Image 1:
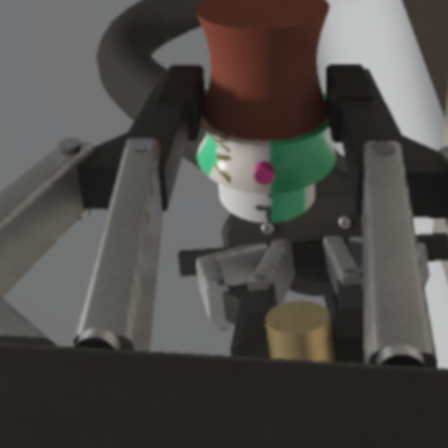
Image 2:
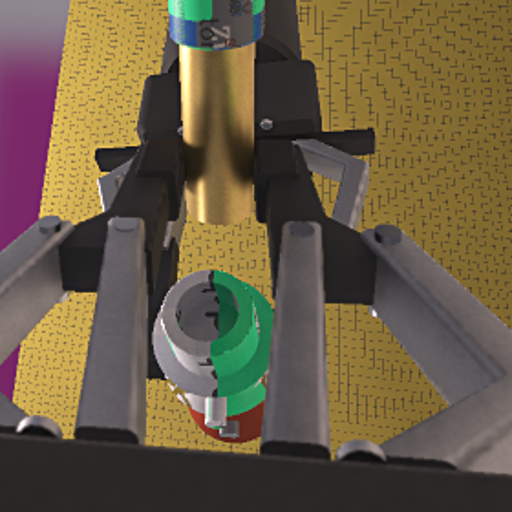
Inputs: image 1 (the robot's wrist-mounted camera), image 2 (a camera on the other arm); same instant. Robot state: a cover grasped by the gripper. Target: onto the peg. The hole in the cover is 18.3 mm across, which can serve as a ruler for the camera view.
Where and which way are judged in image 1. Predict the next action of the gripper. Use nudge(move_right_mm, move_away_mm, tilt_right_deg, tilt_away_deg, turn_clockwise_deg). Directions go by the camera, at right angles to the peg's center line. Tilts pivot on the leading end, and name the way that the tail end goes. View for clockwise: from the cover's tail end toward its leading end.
nudge(3.8, -3.0, -6, 19, 0)
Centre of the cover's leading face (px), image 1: (266, 192)
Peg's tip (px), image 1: (297, 316)
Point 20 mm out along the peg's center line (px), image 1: (287, 245)
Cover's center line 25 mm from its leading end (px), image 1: (264, 114)
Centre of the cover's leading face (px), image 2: (206, 310)
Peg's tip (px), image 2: (219, 205)
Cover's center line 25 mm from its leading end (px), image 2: (220, 350)
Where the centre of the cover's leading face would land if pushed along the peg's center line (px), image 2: (203, 210)
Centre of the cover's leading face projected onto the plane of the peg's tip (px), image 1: (282, 312)

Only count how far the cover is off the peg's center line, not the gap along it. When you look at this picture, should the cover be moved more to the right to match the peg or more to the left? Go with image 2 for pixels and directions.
right
